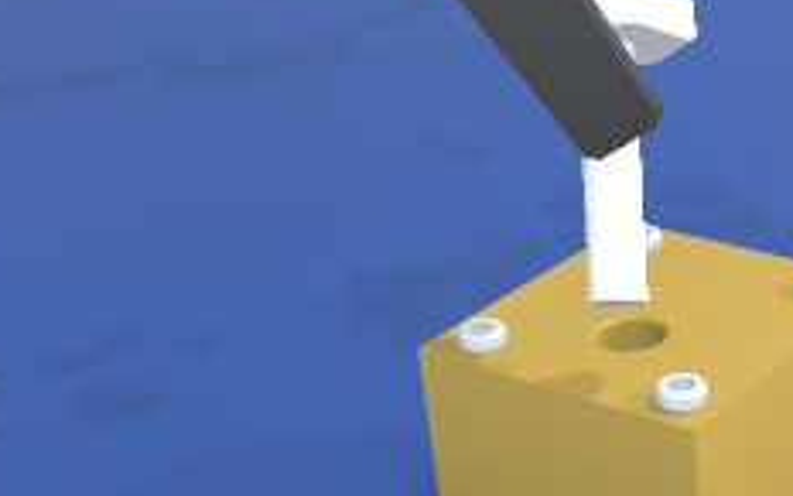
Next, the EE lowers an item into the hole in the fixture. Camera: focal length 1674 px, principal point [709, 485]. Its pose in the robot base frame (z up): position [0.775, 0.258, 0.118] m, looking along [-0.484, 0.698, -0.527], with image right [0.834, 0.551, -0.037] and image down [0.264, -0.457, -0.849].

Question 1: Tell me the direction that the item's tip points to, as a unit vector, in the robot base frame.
[0.31, -0.43, -0.84]
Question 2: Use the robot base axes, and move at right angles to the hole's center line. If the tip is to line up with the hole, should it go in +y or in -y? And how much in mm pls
6 mm +y
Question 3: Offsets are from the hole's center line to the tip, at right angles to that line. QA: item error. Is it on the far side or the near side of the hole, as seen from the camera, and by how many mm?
Near side, 7 mm
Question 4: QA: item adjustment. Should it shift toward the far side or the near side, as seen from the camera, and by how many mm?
Far side, 7 mm
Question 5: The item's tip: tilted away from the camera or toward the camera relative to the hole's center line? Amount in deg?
32 degrees toward
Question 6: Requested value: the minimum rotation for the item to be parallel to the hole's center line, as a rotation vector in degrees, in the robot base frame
[26, 19, 0]
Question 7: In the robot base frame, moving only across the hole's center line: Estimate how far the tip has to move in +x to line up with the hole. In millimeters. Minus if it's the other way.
-3
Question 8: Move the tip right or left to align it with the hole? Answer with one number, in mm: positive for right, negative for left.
1
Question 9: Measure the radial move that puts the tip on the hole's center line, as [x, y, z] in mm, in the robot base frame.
[-3.4, 6.0, 0.0]
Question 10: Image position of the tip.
[619, 302]
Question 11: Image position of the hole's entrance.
[629, 333]
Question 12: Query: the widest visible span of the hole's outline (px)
71
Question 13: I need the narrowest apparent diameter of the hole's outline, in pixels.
32
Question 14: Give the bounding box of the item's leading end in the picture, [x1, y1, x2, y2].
[590, 298, 647, 306]
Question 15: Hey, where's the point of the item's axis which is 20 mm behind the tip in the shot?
[609, 127]
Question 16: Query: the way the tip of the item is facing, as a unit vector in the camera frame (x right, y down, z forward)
[0.05, 1.00, -0.01]
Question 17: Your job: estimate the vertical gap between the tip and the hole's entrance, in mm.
7
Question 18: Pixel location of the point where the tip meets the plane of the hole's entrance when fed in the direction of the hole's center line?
[623, 360]
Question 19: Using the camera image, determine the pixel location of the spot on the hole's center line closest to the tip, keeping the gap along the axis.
[626, 276]
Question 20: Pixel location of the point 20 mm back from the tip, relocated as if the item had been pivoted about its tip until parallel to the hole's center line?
[606, 133]
